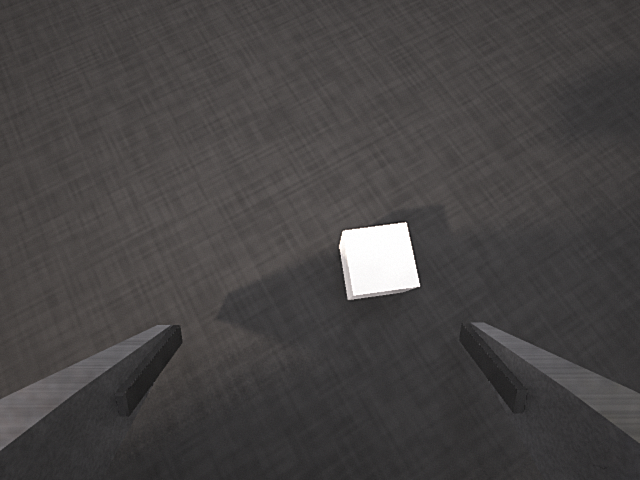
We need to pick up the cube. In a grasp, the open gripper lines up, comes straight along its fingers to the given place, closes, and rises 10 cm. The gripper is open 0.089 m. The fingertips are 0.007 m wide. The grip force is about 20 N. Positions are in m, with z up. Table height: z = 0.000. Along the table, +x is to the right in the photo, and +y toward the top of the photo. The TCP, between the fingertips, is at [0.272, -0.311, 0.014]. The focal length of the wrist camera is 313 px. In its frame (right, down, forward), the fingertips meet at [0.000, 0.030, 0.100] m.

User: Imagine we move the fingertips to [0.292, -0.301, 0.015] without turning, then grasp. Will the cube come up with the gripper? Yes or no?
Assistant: No

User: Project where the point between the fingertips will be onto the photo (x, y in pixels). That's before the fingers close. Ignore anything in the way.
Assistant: [381, 303]

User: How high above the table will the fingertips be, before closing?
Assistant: 0.015 m
